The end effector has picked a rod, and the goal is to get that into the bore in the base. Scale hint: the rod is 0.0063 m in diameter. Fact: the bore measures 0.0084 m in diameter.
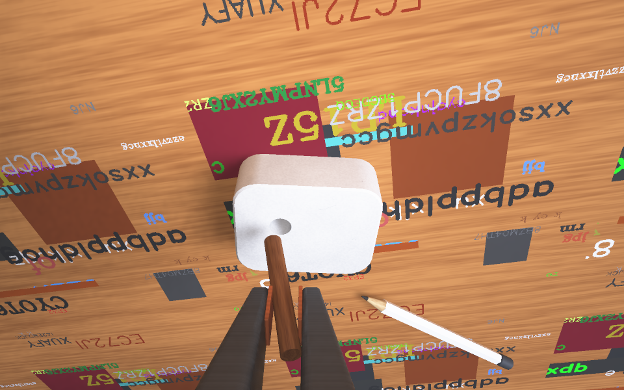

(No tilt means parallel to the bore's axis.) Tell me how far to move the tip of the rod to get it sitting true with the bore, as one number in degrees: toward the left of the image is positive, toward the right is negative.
-10.2°
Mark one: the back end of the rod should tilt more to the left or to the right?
left
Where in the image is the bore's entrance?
[280, 226]
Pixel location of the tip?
[272, 241]
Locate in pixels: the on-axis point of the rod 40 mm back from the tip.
[288, 337]
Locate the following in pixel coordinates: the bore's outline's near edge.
[281, 218]
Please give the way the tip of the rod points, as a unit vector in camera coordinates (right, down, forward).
[-0.18, -0.61, 0.77]
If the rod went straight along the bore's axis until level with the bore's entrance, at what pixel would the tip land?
[273, 226]
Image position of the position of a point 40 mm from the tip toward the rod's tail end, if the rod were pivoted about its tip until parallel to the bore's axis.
[263, 339]
